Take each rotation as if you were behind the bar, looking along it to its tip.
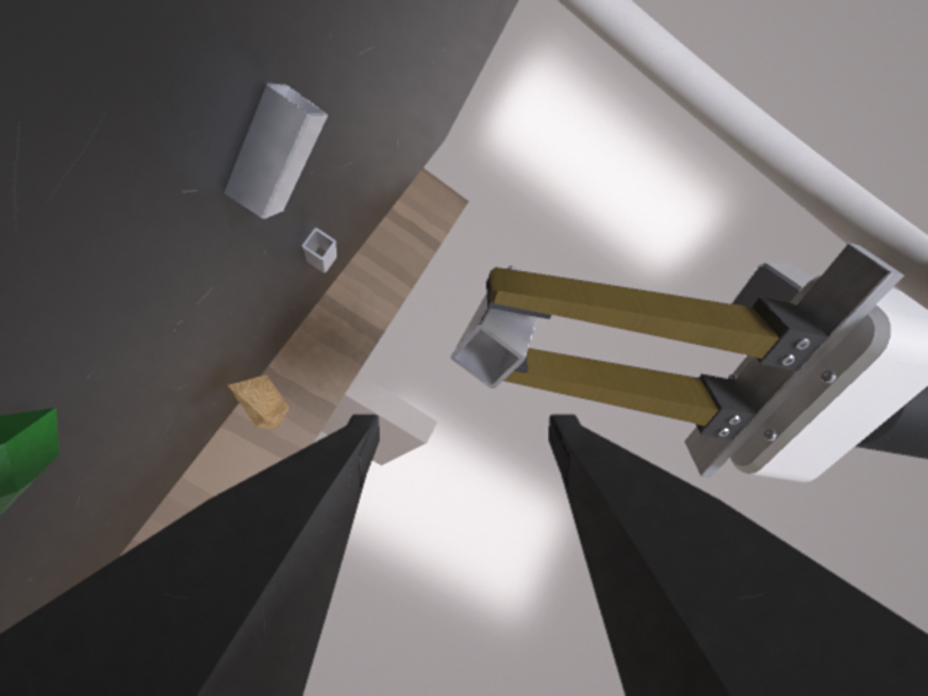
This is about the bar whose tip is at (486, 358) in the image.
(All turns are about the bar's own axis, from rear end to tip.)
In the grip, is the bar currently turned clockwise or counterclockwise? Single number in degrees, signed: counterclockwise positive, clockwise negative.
19.9

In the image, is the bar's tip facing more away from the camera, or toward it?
Toward

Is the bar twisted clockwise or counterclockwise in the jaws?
Counterclockwise
